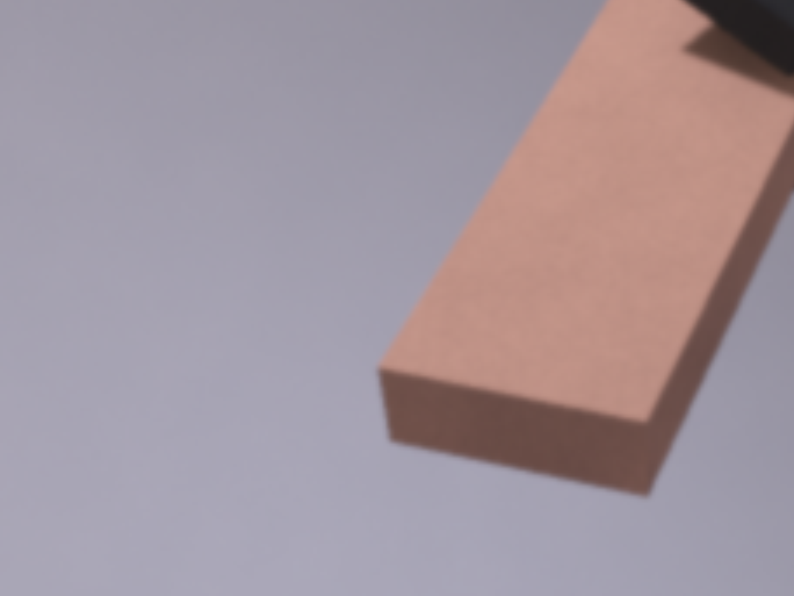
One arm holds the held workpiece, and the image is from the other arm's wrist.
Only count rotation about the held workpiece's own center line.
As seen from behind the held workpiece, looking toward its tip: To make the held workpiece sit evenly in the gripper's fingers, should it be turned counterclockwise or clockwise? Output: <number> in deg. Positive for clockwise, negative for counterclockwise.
-16.8

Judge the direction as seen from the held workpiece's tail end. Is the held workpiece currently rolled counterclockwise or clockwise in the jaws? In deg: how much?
16.8° clockwise

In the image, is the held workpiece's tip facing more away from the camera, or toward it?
toward

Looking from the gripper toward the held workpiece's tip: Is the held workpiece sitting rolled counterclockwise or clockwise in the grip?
clockwise

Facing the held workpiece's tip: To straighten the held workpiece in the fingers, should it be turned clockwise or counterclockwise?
clockwise
